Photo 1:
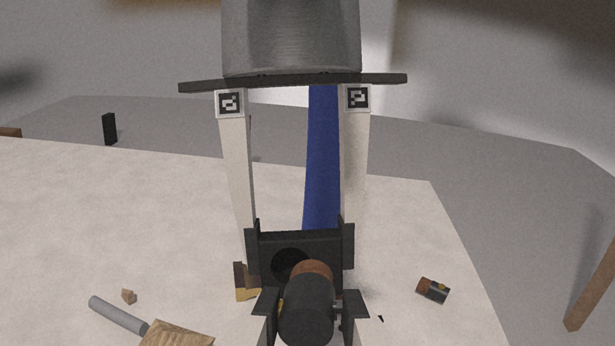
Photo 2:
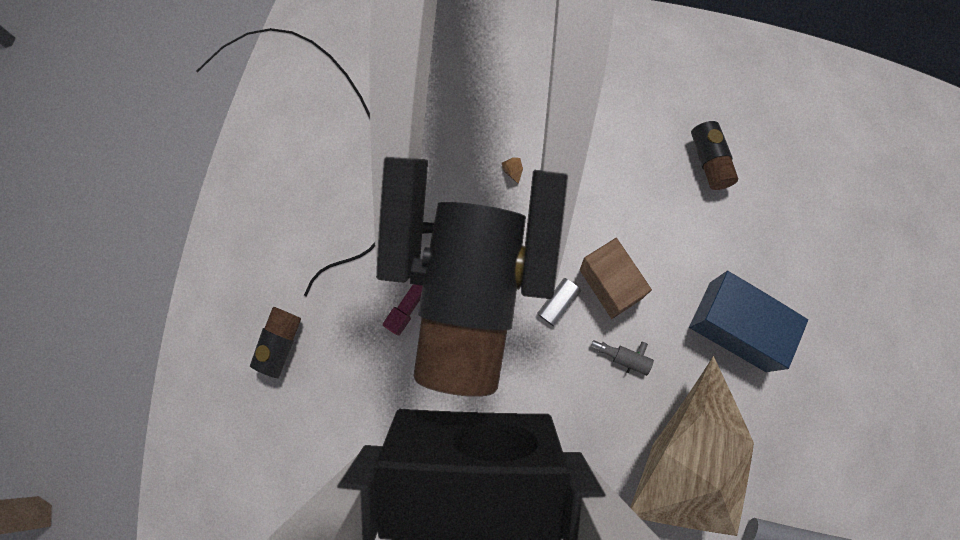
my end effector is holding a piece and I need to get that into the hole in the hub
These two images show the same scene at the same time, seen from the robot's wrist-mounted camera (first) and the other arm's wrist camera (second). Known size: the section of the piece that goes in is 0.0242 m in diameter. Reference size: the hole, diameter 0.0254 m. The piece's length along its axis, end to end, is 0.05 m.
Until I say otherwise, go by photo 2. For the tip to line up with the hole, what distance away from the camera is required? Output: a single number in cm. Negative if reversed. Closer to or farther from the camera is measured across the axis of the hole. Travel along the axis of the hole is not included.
-0.07
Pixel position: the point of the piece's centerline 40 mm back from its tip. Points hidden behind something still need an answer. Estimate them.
(476, 244)
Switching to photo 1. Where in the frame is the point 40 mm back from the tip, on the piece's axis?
(306, 318)
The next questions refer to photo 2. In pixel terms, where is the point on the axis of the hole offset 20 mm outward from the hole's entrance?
(498, 377)
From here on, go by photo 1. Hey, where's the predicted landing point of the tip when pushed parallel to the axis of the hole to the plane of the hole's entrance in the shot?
(310, 266)
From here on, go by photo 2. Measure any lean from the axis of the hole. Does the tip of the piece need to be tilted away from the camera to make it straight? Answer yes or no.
yes
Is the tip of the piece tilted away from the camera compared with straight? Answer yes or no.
no
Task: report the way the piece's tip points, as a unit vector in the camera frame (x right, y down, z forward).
[-0.15, 0.99, 0.01]
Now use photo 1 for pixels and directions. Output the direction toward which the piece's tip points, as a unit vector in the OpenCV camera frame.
[0.07, -0.20, 0.98]
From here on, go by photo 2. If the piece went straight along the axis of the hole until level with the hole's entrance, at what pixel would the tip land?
(454, 438)
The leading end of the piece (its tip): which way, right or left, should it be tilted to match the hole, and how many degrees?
Right, 7°
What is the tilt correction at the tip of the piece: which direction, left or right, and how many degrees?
Right, 7°
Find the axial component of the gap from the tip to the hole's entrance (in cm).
1.69 cm
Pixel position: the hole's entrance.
(495, 440)
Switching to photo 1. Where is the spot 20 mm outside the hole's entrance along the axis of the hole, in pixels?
(290, 278)
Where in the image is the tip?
(311, 277)
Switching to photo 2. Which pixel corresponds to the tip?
(455, 384)
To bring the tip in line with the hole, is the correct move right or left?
Right
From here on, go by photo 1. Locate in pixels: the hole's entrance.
(290, 266)
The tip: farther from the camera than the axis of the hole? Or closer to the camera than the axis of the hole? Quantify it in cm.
Farther, 0.10 cm
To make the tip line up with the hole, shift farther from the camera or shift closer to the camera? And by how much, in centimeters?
Closer, 0.10 cm
